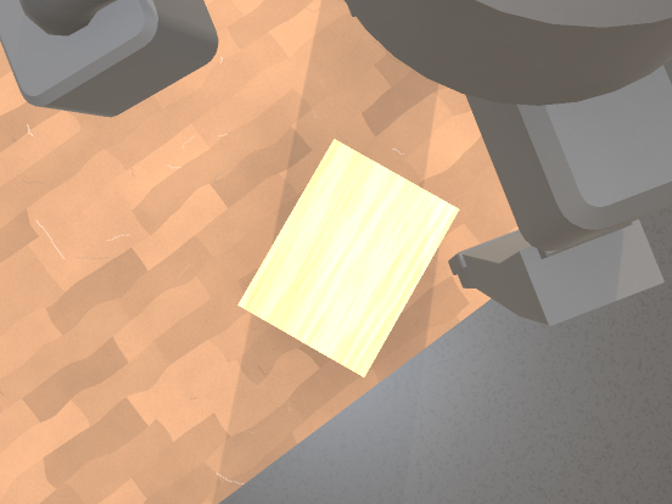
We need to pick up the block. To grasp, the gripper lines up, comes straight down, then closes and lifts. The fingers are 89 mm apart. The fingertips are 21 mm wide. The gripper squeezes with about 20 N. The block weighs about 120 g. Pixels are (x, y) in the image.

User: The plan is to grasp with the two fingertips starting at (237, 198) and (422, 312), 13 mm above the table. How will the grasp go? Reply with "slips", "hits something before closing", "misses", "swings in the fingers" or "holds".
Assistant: holds
